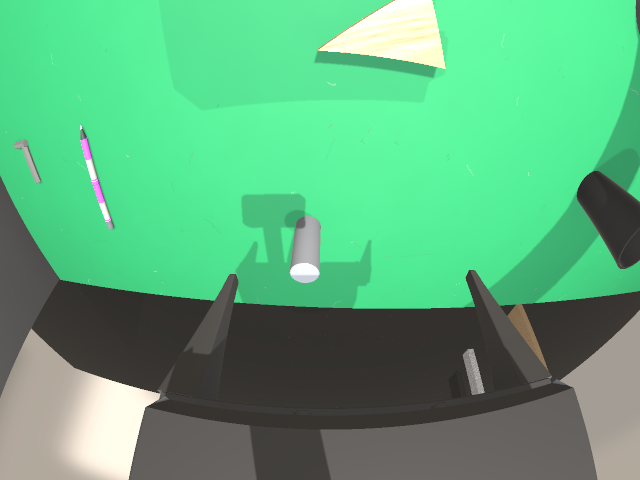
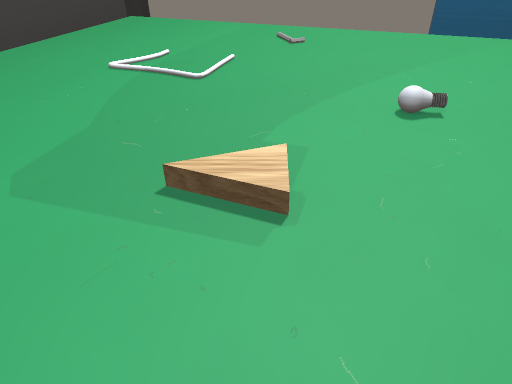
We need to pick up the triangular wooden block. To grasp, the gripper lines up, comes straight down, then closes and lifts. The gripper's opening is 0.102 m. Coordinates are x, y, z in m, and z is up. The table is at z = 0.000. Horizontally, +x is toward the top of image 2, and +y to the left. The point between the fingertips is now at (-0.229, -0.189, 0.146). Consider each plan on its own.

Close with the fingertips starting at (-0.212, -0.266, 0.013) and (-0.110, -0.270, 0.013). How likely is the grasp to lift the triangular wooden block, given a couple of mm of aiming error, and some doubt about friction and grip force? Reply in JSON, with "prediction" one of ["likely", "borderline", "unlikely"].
{"prediction": "likely"}

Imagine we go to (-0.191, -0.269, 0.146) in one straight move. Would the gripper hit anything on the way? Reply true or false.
false

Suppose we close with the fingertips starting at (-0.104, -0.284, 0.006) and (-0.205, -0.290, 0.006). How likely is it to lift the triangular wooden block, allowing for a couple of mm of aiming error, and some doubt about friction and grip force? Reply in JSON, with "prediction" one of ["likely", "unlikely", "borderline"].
{"prediction": "unlikely"}

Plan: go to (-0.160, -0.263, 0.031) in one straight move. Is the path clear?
Yes

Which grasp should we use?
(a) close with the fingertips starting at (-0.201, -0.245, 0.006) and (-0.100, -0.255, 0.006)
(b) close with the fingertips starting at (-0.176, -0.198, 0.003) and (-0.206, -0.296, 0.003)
(a)

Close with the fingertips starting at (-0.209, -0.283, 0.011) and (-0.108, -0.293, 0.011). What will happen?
The fingers miss it, and close on air.
